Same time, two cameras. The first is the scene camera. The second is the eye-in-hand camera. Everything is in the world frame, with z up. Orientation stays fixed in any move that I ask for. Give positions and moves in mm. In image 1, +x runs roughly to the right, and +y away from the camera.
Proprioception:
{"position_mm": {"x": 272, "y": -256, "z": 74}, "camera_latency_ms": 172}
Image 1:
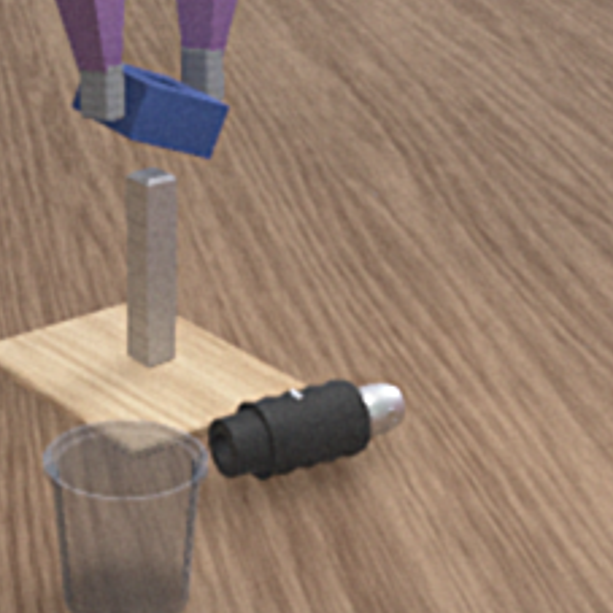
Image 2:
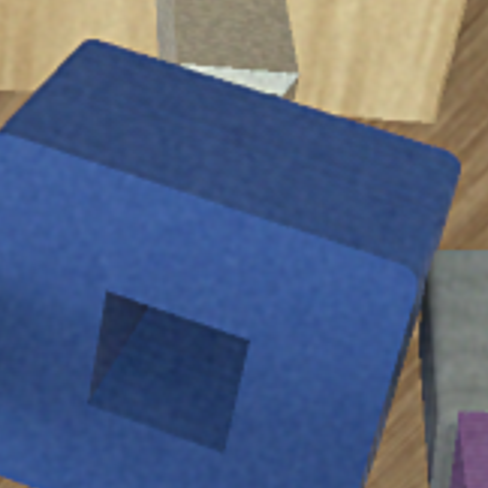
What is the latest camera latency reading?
172 ms
